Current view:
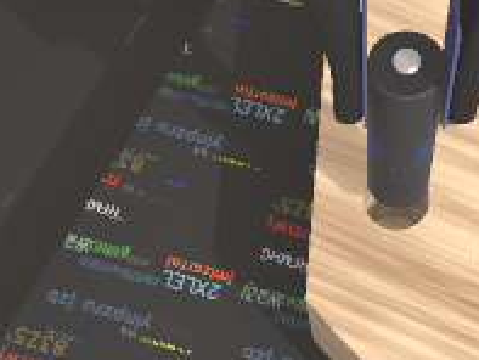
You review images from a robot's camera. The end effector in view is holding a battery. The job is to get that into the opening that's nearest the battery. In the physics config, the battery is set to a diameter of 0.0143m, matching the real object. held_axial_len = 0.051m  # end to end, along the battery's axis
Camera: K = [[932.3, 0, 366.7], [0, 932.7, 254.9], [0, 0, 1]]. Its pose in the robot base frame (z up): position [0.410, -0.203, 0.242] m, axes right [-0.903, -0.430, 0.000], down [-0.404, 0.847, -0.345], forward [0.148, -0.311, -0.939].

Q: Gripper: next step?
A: It's lined up and straight, so push it straight in.
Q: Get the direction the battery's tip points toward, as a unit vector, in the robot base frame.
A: [0.00, 0.00, -1.00]
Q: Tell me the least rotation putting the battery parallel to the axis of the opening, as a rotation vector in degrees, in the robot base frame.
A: [0, 0, 0]
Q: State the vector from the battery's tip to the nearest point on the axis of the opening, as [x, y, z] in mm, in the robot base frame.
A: [0.0, 0.0, 0.0]
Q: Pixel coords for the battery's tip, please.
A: [398, 180]
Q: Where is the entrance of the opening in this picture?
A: [396, 199]
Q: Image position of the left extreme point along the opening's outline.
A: [363, 197]
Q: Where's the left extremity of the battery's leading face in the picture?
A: [367, 178]
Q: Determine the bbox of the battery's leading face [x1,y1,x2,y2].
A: [367, 152, 429, 209]
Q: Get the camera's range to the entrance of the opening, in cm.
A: 22.5 cm
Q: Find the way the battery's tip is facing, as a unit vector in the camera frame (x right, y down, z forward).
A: [0.00, 0.34, 0.94]
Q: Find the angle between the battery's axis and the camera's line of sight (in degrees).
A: 24.8°
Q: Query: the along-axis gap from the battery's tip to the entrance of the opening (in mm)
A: 11 mm
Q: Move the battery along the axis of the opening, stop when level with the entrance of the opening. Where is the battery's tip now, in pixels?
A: [396, 199]
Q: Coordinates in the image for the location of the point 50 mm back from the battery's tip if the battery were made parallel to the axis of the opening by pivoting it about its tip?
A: [406, 63]
